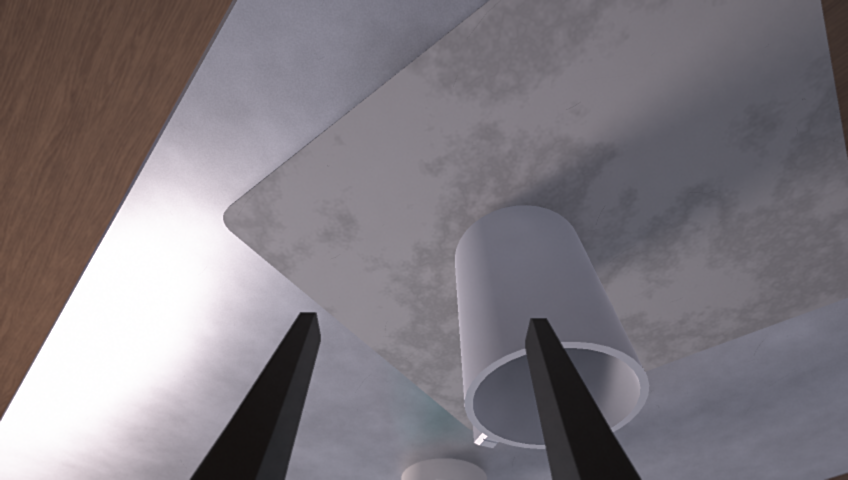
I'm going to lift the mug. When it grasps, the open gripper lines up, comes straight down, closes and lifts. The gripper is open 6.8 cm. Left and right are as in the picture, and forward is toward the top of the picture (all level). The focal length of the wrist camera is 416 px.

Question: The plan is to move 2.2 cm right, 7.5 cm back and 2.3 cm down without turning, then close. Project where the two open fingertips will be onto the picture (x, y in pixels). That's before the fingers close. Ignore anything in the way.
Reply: (399, 399) and (542, 403)

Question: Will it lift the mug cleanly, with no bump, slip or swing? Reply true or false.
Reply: true

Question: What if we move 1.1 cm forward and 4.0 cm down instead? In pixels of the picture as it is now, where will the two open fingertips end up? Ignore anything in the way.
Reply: (337, 227) and (512, 231)

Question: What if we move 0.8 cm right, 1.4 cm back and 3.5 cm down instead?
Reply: (362, 284) and (526, 288)

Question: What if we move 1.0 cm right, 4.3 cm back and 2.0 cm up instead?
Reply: (353, 453) and (549, 458)

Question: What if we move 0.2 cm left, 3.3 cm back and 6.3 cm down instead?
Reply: (352, 275) and (489, 279)

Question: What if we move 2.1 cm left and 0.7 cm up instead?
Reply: (246, 339) and (463, 345)

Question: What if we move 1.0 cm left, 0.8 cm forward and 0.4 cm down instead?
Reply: (287, 297) and (497, 303)

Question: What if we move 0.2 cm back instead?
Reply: (319, 329) and (526, 334)
